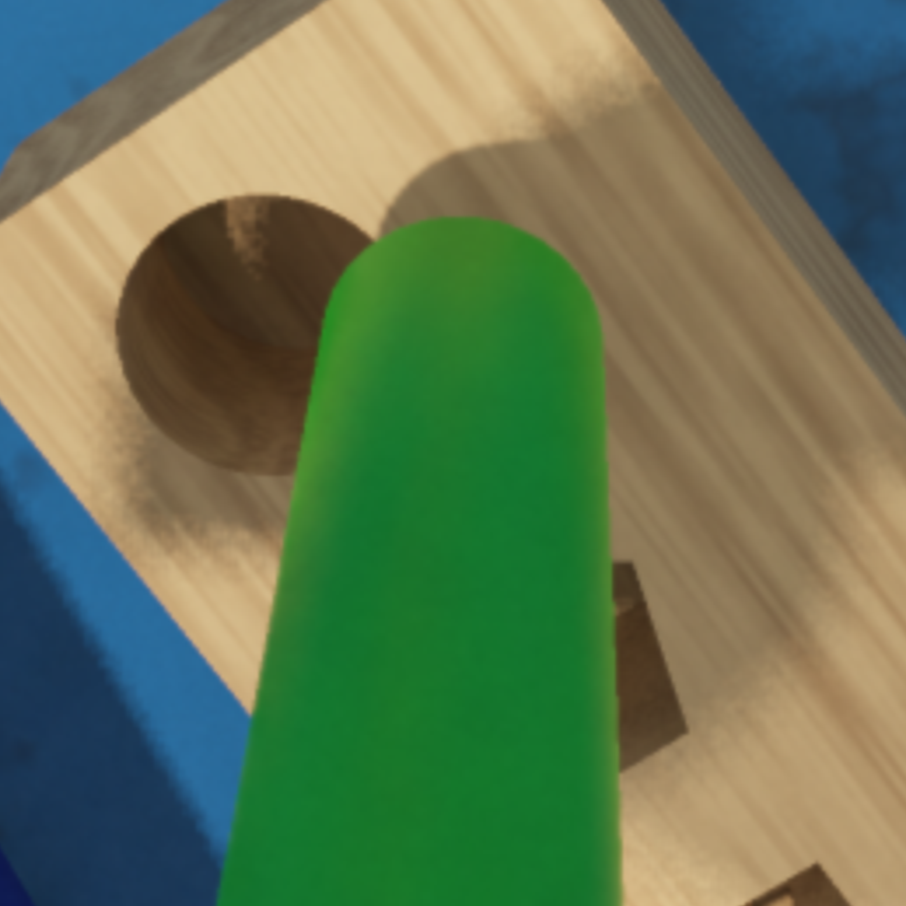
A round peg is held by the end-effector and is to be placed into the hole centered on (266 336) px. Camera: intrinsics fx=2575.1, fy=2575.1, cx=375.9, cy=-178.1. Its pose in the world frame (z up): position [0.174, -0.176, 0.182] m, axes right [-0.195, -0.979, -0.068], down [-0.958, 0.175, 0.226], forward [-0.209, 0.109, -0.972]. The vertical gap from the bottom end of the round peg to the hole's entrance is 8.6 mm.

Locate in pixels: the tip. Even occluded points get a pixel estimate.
(463, 334)
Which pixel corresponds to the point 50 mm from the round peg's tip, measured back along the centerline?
(424, 862)
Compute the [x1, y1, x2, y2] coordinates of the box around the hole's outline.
[116, 194, 417, 475]
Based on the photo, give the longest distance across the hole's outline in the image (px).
303 px
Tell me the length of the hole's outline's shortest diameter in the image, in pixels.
279 px
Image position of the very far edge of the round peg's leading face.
(444, 436)
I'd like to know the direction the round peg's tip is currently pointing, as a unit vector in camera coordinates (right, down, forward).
[0.07, -0.28, 0.96]
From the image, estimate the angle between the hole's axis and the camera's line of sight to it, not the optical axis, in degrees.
25.2°
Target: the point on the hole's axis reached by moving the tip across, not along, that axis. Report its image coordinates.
(251, 393)
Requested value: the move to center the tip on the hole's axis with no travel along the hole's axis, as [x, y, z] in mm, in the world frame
[-1.8, 14.1, 0.0]
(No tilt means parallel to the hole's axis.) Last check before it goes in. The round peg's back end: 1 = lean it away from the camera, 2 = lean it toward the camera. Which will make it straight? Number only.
2
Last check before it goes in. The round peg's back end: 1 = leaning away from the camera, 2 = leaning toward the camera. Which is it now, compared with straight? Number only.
1
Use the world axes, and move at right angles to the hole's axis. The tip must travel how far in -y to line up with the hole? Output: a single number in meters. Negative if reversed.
-0.014
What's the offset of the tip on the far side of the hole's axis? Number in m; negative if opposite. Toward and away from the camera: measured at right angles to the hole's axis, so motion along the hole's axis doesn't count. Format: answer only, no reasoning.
-0.007
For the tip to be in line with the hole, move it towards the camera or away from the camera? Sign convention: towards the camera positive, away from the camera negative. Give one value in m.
-0.007
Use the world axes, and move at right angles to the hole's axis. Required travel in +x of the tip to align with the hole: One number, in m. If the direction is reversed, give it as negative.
-0.002
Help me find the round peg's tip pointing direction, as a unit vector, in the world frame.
[0.06, -0.01, -1.00]
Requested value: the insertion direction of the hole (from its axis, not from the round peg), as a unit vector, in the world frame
[0.00, 0.00, -1.00]
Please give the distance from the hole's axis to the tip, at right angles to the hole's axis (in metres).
0.014 m
